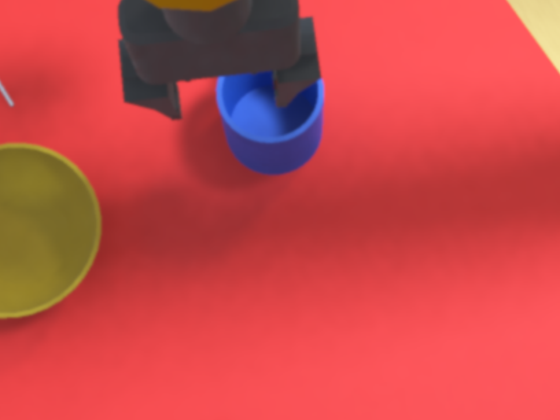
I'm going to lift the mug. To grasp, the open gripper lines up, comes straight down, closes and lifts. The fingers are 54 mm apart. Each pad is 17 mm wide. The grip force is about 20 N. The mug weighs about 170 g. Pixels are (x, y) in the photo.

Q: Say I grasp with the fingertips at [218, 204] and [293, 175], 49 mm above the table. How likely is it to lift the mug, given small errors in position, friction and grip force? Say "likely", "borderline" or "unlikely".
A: unlikely
